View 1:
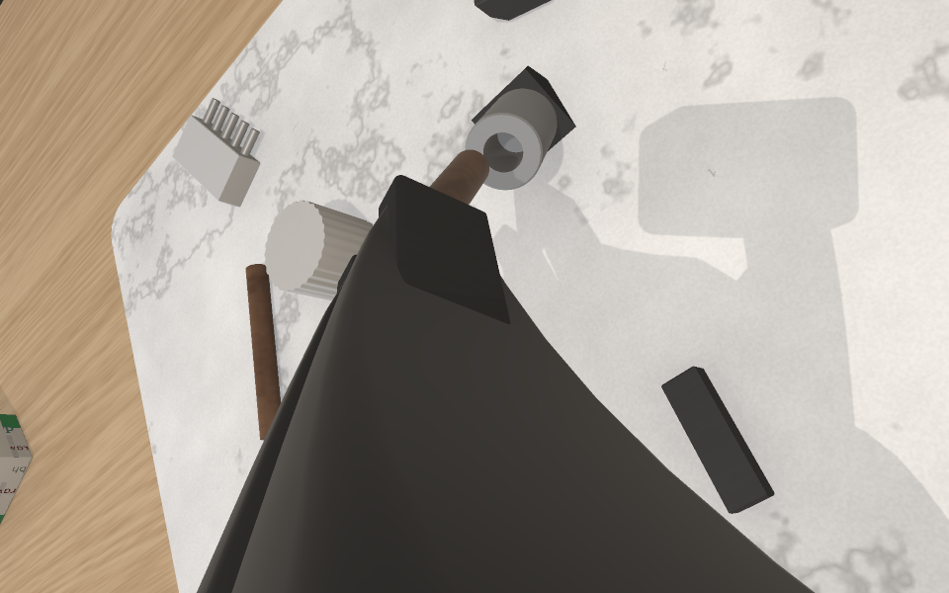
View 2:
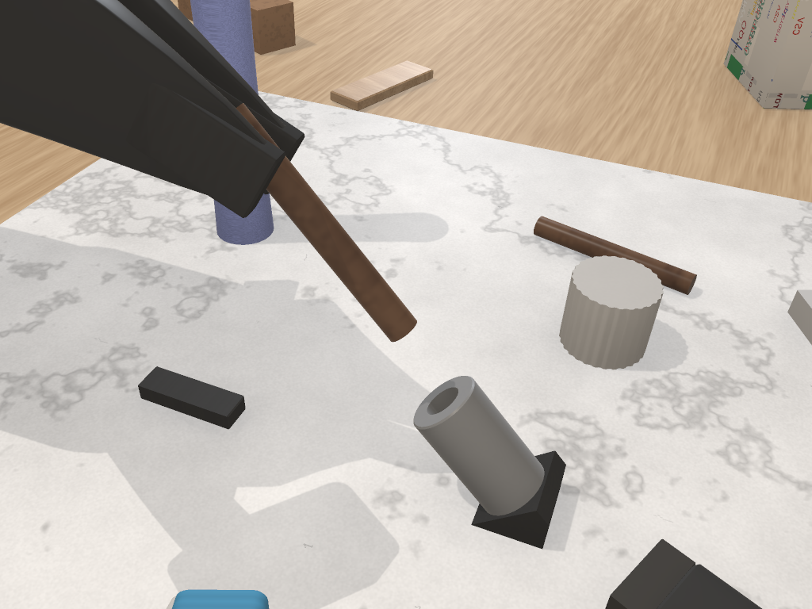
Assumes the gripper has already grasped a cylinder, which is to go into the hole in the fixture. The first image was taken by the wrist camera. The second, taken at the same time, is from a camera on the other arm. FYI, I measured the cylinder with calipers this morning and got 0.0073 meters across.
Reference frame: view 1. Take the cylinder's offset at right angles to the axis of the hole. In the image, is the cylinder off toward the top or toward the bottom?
Top

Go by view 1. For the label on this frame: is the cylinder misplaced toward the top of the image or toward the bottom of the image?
Top

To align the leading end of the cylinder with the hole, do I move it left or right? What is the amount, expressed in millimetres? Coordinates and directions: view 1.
Right, 3.0 mm

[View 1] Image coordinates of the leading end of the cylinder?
x=470, y=168

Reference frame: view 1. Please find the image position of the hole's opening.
x=503, y=152

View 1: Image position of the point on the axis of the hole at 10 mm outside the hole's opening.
x=494, y=165

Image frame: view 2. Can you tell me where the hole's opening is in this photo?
x=442, y=400

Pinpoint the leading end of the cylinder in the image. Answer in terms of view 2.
x=403, y=330

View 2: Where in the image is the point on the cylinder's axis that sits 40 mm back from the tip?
x=285, y=184

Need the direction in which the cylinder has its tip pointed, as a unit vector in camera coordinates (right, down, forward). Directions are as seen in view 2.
[0.60, 0.75, 0.29]

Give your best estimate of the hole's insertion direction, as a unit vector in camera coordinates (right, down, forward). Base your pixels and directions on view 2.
[0.60, 0.75, 0.29]

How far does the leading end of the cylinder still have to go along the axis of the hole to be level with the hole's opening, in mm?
19.3 mm

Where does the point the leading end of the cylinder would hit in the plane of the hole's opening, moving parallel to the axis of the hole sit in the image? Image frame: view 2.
x=455, y=394

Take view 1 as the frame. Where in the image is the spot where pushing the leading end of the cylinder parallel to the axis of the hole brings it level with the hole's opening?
x=489, y=143

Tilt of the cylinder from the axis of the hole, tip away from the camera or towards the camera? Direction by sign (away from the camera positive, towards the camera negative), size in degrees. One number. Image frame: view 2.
0.0
